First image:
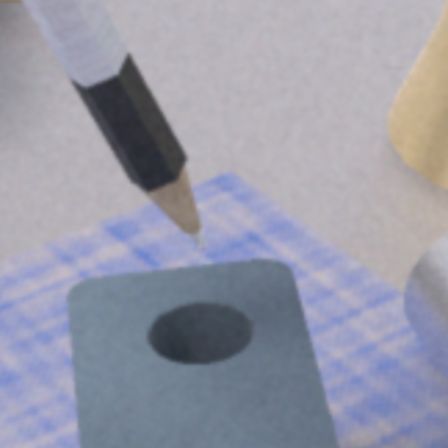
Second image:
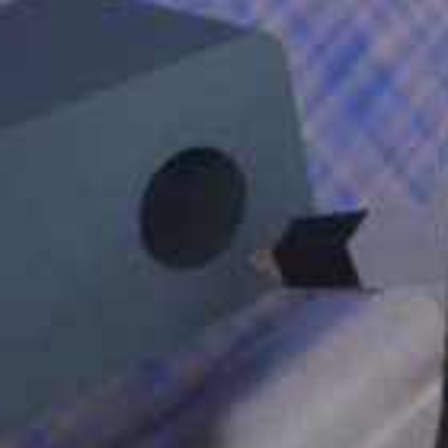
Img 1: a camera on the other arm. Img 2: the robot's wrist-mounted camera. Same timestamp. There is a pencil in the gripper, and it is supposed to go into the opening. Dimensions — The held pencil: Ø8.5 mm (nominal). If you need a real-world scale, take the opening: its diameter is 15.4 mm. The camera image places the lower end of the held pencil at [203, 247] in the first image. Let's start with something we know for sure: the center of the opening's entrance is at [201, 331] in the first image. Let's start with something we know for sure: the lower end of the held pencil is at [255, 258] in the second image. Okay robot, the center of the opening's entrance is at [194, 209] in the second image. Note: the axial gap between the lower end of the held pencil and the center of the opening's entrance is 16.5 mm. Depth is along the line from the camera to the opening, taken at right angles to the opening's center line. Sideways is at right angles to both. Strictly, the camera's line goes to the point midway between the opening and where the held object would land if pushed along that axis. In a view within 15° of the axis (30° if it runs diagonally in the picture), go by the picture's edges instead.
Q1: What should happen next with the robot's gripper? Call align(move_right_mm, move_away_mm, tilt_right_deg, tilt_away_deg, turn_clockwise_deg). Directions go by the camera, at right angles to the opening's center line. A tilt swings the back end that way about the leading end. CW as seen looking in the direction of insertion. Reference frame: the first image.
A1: align(-1.3, 2.6, 19, 10, 0)
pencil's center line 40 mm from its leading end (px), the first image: [83, 37]
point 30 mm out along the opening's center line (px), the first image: [188, 155]
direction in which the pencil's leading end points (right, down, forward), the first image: [0.30, 0.66, 0.69]
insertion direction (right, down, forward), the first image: [-0.01, 0.83, 0.55]
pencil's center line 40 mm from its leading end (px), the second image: [407, 249]
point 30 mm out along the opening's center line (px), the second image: [344, 269]
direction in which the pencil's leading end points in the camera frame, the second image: [-0.49, 0.19, 0.85]
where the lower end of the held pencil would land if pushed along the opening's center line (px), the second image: [178, 225]
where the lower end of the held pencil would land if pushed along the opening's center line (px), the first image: [210, 341]
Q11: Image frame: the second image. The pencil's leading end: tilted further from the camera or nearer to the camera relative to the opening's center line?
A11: further
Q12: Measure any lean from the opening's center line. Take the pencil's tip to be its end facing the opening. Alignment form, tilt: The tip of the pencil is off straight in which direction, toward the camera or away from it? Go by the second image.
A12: The tip is off straight by 20° away from the camera.
